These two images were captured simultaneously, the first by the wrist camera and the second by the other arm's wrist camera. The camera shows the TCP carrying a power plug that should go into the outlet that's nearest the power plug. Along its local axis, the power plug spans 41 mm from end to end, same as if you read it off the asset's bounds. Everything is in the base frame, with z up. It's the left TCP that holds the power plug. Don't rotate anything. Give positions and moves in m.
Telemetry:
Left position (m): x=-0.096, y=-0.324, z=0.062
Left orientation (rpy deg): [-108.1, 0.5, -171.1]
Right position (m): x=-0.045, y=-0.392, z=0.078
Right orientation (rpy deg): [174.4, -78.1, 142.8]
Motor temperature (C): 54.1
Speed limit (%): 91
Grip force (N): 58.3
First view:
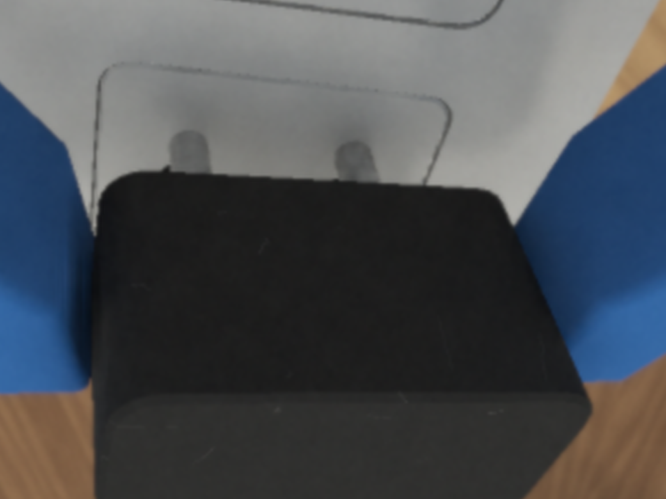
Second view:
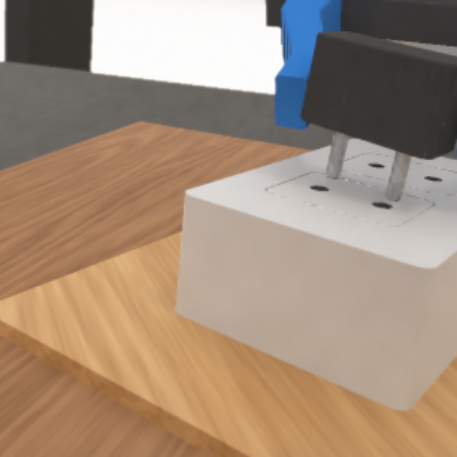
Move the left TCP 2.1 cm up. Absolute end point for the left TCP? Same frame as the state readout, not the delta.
x=-0.096, y=-0.324, z=0.083
